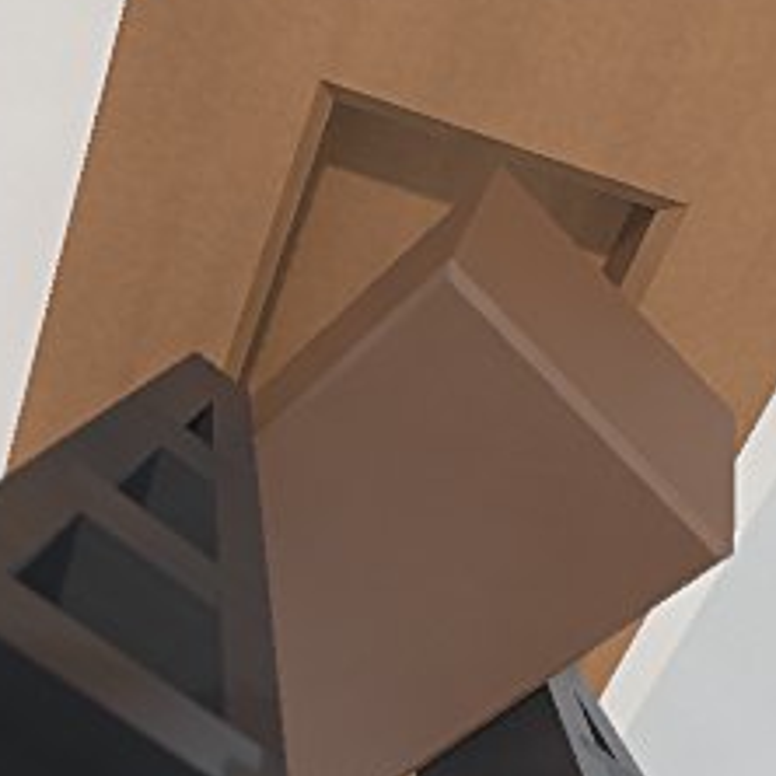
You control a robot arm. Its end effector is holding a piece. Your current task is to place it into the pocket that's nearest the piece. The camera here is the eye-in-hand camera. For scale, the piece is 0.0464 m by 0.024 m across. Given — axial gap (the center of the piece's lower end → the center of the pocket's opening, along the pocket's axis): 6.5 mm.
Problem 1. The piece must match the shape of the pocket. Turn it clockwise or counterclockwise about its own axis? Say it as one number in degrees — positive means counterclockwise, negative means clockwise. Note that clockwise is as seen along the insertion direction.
24
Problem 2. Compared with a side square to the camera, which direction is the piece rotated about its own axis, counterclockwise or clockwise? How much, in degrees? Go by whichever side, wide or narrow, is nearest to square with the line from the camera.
23° clockwise
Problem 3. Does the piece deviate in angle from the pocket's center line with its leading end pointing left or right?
Right
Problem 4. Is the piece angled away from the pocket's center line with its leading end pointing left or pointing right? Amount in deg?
13° right
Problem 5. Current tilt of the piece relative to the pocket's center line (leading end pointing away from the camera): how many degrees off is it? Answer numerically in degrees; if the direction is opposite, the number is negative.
5
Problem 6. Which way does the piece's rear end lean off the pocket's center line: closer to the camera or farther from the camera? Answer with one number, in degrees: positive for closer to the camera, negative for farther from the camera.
5
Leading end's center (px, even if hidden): [388, 481]
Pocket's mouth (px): [387, 437]
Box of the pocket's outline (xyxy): [156, 106, 661, 694]
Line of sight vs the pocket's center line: 30°
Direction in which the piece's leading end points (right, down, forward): [0.23, -0.48, 0.85]
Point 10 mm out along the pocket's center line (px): [391, 504]
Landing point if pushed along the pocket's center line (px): [386, 438]
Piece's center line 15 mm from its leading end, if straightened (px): [395, 598]
